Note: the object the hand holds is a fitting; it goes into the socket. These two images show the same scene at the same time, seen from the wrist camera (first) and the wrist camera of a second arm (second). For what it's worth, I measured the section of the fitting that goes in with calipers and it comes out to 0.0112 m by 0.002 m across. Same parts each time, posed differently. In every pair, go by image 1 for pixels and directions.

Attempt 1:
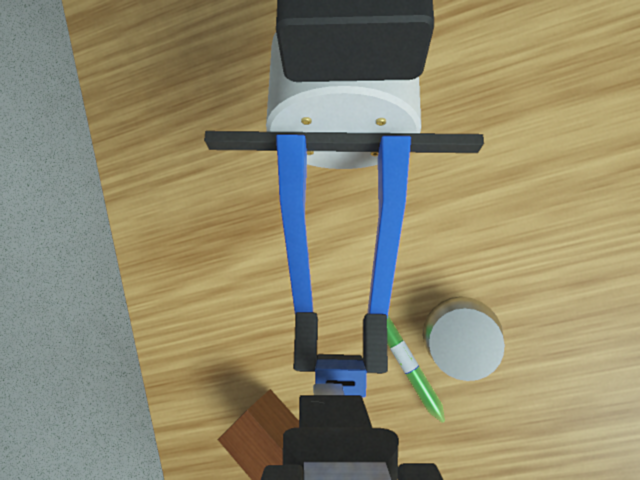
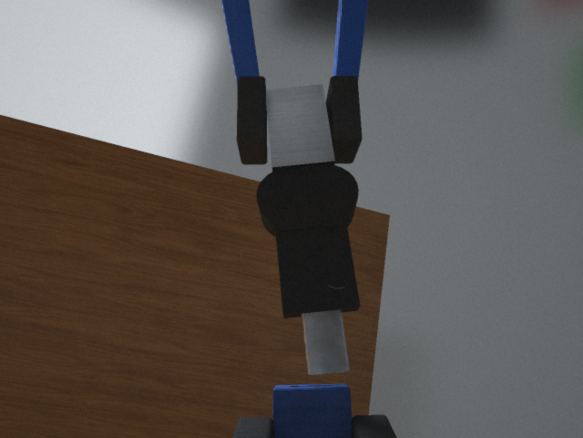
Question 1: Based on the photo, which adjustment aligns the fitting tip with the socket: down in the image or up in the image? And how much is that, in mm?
0.3 mm up
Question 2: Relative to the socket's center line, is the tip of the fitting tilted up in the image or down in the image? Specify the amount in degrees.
7° up
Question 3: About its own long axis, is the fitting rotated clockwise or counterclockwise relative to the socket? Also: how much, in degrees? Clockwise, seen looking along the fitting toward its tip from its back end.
0°
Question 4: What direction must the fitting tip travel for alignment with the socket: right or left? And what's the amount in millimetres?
4.9 mm right

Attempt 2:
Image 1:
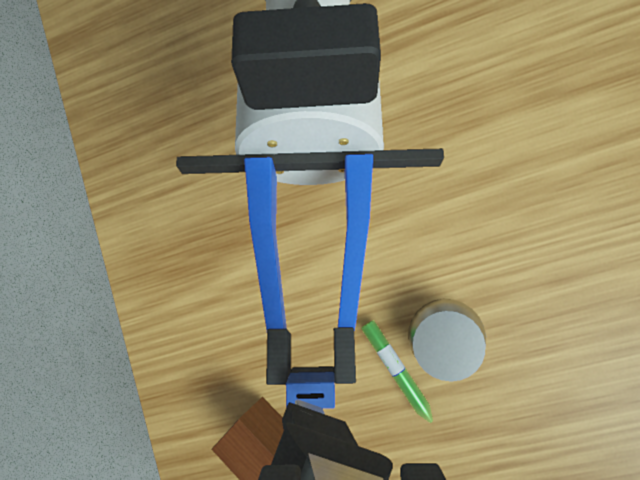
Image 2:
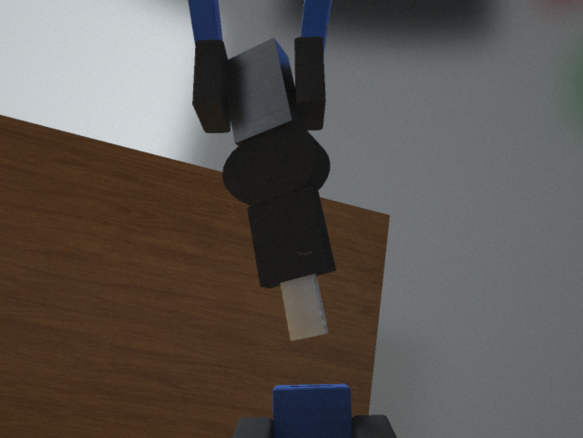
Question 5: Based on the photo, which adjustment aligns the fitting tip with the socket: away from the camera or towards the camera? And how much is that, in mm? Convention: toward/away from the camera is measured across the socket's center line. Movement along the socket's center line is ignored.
0.0 mm
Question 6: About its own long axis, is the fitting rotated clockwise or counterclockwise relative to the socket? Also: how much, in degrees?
23° clockwise
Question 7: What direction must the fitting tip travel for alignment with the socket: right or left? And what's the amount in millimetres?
0.0 mm

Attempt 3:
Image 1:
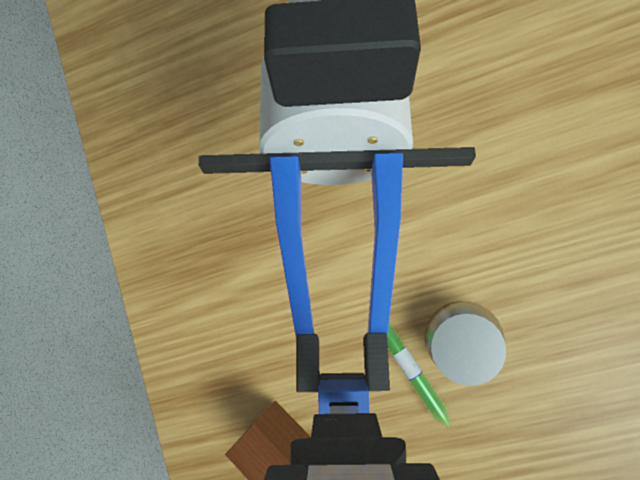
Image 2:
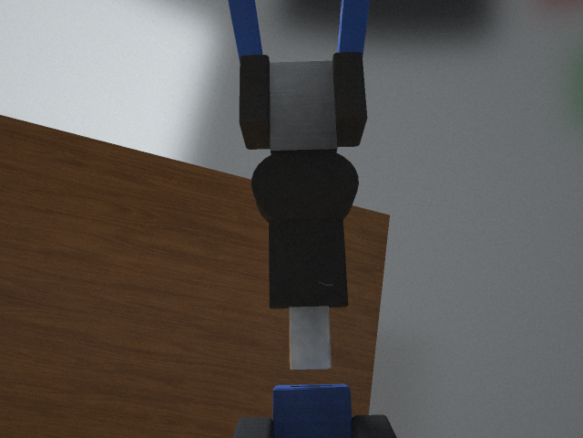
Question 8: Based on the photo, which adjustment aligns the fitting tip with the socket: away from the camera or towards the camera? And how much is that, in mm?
0.1 mm towards
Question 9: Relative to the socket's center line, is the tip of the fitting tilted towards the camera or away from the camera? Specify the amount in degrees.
0°
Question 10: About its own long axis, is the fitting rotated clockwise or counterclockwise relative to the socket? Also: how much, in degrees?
0°
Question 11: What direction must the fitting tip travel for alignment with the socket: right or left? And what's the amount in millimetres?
0.0 mm

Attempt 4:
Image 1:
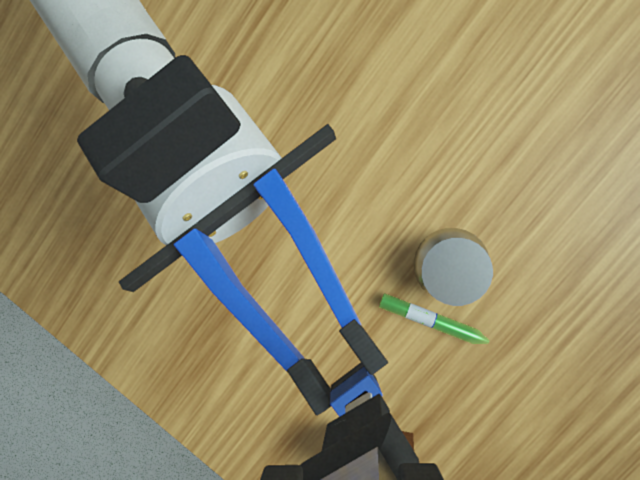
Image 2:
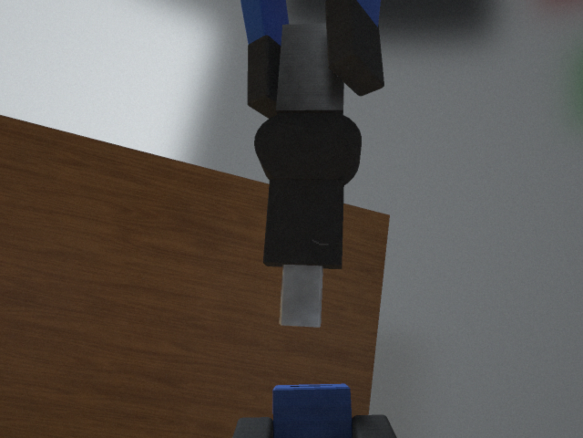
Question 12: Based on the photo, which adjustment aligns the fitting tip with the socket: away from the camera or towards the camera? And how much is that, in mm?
4.1 mm away
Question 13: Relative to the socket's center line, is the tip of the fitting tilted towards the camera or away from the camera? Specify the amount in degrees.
2° towards
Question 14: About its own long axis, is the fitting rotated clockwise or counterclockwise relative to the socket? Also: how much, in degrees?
5° clockwise
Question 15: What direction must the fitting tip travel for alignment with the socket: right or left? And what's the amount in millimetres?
0.8 mm left
